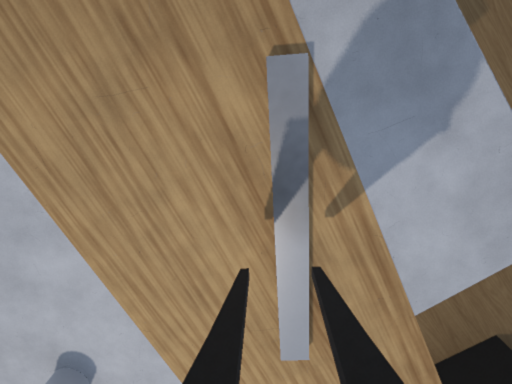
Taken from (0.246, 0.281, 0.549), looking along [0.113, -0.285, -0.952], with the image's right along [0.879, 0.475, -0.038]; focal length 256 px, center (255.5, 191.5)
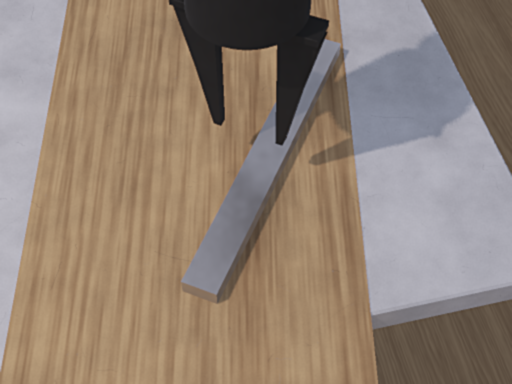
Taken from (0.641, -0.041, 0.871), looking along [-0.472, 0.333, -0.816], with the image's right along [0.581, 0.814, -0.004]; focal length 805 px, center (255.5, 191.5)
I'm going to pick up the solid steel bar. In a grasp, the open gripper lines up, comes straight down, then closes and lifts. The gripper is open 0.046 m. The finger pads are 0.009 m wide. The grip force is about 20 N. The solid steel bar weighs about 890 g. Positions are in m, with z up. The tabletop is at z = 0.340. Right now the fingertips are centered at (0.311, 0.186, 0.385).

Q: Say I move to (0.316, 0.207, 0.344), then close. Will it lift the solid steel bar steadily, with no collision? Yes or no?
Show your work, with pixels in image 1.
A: Open fingertips: (268, 228) and (321, 226)
Their height above the table: 0.004 m
Way in: clear.
The fingers overlap it by 0.011 m from their tips.
Width at the pads: 0.027 m
Once gripped, the pads press on it head-on.
Weight: about 890 g
Center of mass: (291, 233), 0.003 m horizontally from the middle of where it's gripped
The pads can hold that.
Answer: Yes
